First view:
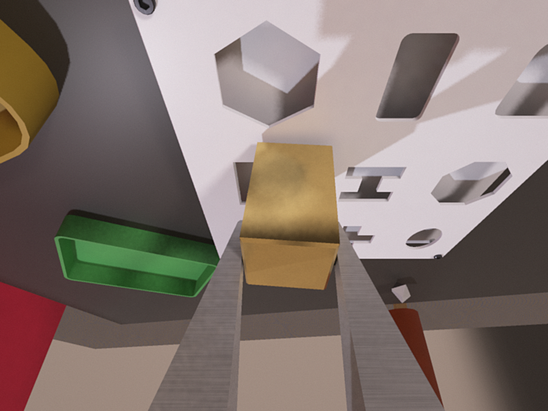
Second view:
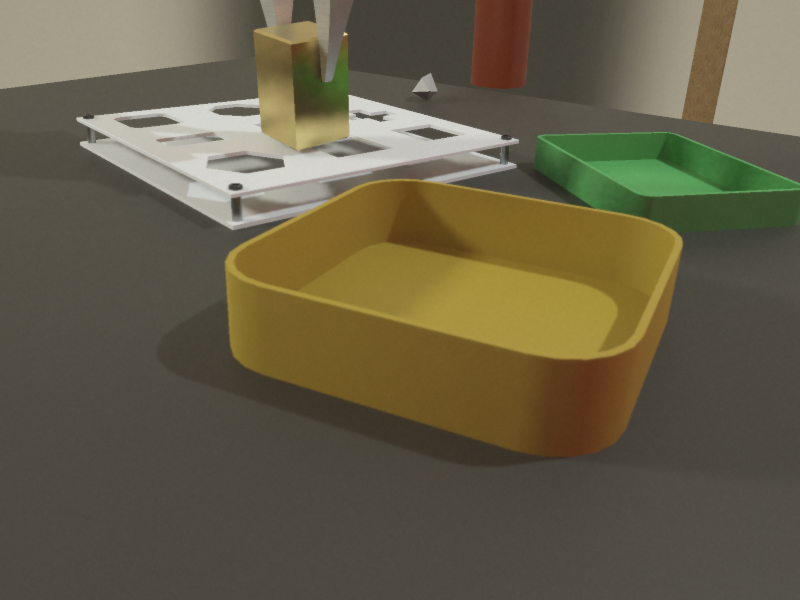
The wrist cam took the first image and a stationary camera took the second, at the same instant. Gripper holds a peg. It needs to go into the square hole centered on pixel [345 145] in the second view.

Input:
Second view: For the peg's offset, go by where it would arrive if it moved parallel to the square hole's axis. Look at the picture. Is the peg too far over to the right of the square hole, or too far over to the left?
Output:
left
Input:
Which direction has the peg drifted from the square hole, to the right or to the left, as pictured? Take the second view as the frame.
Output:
It has drifted to the left.
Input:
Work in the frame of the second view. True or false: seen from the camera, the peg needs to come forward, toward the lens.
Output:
False
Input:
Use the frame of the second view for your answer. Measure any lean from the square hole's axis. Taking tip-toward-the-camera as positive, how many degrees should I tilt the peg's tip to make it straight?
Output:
7 degrees
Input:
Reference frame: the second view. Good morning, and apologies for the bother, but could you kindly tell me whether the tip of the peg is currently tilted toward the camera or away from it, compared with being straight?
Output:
Away
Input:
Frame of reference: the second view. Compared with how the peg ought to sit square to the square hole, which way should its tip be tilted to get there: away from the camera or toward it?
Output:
Toward it
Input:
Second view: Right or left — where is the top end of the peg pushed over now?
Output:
It is pushed over to the left.
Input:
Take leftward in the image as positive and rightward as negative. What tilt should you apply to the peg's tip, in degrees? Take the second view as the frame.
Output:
2°
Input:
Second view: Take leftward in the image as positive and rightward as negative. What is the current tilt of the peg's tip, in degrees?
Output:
-2°
